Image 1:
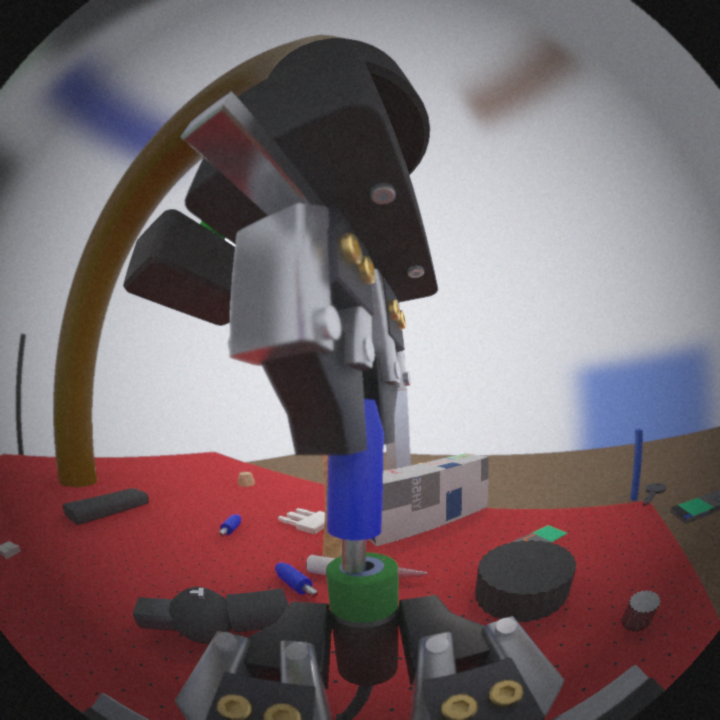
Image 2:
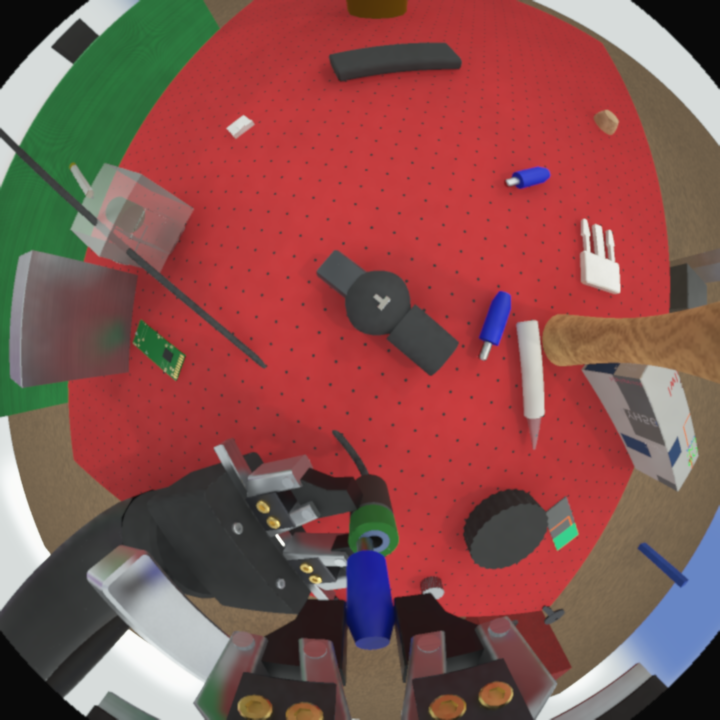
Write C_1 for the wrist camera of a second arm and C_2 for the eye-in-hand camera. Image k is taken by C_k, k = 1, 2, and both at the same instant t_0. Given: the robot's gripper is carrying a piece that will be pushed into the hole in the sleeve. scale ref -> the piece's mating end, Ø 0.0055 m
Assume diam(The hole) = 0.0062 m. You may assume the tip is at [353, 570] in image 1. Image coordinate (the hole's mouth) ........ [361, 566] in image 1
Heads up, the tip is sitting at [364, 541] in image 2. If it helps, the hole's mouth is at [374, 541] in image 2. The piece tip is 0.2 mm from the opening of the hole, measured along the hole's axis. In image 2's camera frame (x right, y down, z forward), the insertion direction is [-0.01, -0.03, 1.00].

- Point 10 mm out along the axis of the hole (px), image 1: [359, 530]
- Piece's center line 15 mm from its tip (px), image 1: [354, 514]
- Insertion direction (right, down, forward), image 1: [0.05, 0.97, -0.24]
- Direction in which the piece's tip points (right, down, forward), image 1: [-0.02, 0.97, -0.23]
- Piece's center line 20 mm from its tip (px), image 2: [367, 584]
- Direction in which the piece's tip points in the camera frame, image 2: [-0.03, -0.09, 1.00]
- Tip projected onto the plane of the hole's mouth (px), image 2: [364, 540]
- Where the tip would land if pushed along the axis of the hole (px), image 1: [353, 571]

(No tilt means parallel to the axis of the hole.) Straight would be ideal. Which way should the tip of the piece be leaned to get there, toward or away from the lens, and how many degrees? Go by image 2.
Away from the lens, 4°

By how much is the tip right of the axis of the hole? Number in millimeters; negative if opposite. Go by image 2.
-3.1

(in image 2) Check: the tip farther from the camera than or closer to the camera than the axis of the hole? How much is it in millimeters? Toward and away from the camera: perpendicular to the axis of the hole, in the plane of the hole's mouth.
0.9 mm closer

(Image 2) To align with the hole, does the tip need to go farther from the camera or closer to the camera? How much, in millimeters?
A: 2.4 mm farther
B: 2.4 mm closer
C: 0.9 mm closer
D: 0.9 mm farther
D

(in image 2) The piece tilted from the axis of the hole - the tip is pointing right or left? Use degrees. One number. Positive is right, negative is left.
-1

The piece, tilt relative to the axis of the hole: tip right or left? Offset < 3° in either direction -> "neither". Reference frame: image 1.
Left

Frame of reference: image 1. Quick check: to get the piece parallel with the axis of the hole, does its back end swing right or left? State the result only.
Left
